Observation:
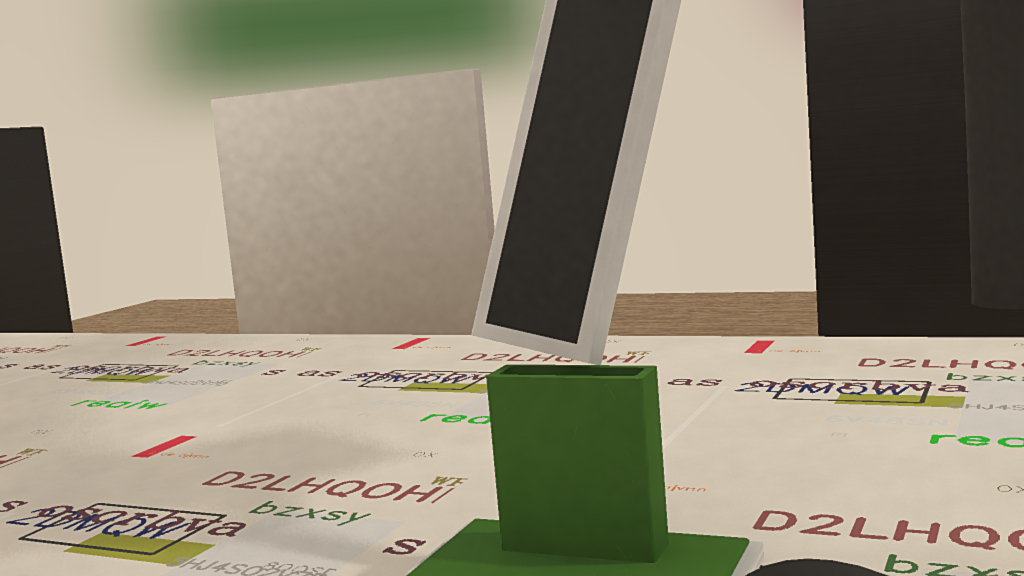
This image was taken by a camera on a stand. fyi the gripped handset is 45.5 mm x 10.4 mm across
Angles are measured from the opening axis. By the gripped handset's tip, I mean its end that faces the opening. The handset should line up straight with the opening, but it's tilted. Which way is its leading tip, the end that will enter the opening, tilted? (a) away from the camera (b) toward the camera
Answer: b
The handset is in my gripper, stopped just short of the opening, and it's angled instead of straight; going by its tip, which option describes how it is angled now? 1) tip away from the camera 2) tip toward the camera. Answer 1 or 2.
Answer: 2
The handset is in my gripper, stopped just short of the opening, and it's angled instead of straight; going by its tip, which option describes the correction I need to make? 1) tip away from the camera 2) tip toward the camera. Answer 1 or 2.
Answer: 1
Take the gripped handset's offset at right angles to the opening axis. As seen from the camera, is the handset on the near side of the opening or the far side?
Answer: far
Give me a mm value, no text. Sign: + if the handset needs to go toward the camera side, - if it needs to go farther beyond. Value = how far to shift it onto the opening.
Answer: 10
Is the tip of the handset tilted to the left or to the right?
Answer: The tip is tilted to the left.
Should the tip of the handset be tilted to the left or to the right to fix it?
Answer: The tip should be tilted to the right.
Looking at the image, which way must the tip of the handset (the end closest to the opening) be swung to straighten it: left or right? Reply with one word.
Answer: right
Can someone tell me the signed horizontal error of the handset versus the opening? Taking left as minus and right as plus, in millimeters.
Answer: -11 mm
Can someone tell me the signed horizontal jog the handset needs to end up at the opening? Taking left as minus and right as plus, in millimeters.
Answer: +11 mm
